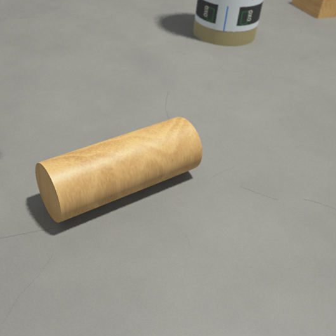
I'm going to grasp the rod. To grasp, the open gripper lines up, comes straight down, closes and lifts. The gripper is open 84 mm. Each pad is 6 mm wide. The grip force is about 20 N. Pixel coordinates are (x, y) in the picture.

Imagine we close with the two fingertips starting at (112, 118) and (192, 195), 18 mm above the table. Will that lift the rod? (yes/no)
yes
